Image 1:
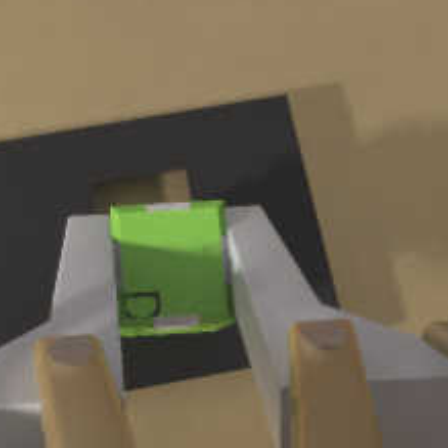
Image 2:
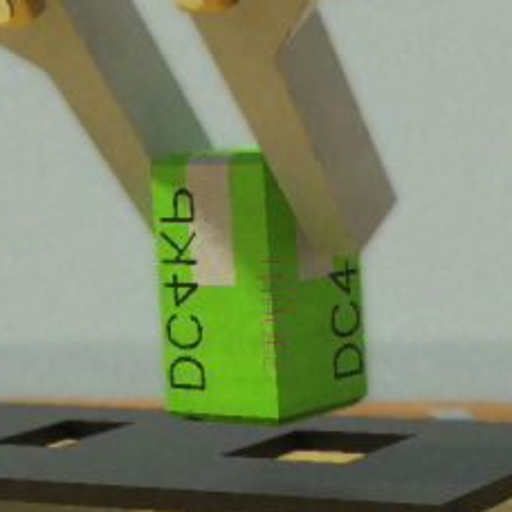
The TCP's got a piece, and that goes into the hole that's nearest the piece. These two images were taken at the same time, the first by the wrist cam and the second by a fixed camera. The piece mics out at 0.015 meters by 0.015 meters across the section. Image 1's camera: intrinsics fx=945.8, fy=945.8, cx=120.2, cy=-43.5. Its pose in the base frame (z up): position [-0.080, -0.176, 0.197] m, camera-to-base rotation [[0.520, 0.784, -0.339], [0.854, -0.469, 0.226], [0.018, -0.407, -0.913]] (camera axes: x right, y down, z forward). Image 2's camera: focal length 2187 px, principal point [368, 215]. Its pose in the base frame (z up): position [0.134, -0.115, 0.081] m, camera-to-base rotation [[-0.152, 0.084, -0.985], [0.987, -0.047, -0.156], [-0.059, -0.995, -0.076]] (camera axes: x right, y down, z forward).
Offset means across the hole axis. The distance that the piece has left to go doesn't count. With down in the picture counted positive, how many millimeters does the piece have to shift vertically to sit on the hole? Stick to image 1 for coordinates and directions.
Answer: -9.4 mm

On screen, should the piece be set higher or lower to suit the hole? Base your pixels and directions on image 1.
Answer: higher

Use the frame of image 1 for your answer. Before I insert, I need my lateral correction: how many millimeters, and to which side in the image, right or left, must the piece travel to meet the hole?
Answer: 1.7 mm, left

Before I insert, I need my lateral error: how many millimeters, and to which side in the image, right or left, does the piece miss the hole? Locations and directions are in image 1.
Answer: 1.7 mm, right

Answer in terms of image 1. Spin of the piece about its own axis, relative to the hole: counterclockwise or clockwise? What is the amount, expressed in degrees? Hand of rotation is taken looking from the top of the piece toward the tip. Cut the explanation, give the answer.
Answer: Clockwise, 6°

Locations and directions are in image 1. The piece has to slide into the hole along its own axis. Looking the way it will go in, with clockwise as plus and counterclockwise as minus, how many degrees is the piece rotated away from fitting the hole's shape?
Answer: +6°

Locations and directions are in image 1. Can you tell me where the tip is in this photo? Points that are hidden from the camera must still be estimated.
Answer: [160, 282]

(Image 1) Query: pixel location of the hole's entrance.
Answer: [147, 224]

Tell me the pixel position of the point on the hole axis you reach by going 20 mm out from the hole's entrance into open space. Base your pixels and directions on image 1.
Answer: [153, 203]

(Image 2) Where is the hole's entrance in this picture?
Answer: [319, 445]

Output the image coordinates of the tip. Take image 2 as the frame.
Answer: [268, 412]

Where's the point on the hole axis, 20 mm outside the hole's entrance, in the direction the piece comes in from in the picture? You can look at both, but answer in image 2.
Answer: [308, 261]

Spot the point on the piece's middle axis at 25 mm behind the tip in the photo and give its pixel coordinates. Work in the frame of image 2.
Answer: [253, 173]

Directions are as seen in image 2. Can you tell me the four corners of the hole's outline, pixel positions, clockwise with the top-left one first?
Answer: [218, 456], [296, 429], [418, 434], [344, 462]

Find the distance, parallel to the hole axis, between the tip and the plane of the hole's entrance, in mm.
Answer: 5.3 mm

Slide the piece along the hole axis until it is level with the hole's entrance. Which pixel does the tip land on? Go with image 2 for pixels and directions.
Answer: [272, 462]

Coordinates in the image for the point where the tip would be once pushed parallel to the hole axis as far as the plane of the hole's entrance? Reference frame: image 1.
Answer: [158, 285]

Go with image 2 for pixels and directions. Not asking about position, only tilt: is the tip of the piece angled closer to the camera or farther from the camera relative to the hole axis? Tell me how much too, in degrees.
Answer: 0°
